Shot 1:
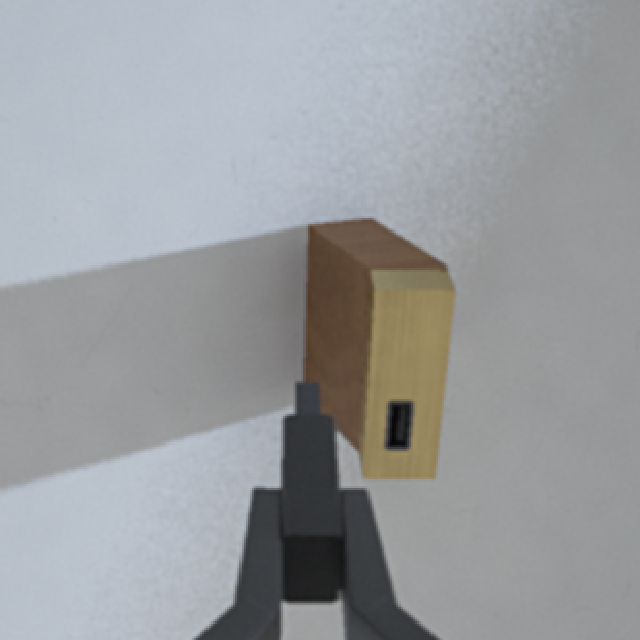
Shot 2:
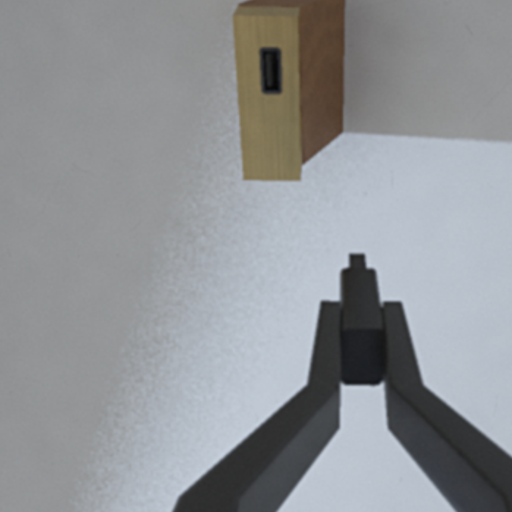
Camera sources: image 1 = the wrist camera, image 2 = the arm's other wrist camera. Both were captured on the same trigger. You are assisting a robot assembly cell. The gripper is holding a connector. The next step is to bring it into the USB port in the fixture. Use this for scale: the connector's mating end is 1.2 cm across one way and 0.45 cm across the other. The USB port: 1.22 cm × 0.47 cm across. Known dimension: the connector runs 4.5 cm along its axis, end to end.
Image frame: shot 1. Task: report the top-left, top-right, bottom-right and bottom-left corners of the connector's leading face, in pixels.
(295, 380), (320, 381), (317, 435), (293, 435)

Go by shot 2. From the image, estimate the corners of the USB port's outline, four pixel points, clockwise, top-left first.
(262, 50), (278, 50), (279, 91), (264, 90)

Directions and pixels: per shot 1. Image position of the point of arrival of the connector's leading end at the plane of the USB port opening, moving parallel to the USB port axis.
(300, 288)

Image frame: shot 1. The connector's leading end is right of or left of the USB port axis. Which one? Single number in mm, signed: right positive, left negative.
-19.0

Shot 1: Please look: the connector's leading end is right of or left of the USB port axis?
Left

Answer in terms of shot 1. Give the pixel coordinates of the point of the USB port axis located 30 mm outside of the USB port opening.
(411, 486)

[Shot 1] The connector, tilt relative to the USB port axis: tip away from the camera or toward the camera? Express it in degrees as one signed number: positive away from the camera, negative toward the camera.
-6

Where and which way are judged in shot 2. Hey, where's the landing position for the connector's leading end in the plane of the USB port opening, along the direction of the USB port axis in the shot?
(352, 181)

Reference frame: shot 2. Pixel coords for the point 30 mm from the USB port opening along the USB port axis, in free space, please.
(262, 100)

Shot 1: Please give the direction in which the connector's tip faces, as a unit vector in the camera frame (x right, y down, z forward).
[-0.01, -0.64, 0.77]

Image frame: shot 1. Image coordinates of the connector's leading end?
(306, 408)

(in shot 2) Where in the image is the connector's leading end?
(356, 273)

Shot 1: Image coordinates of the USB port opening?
(399, 425)

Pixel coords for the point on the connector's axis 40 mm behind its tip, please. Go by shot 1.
(310, 549)

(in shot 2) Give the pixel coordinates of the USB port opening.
(271, 71)

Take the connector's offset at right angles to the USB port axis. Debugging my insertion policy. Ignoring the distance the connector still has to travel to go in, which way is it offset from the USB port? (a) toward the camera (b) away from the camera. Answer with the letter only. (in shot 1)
a

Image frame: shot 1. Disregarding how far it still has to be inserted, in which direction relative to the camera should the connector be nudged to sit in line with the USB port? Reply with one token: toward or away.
away

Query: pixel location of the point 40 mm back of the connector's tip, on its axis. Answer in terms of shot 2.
(361, 347)

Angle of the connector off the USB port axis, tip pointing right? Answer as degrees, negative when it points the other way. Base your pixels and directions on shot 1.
1

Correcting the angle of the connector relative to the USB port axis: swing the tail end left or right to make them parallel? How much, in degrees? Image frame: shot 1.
Right, 1 degree

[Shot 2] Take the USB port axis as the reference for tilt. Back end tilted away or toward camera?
toward

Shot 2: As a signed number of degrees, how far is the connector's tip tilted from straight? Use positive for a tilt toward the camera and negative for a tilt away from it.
-6°
